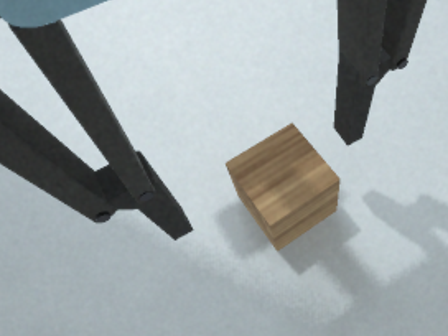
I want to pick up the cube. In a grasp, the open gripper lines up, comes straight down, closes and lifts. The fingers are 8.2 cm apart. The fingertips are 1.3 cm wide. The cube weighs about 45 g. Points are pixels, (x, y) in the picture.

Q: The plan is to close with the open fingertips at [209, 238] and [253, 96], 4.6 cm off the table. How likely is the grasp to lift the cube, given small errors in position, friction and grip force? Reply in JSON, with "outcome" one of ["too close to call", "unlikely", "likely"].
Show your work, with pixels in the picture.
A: Way in: clear.
Between the pads: nothing. They close 0.4 cm short of it.
Answer: {"outcome": "unlikely"}
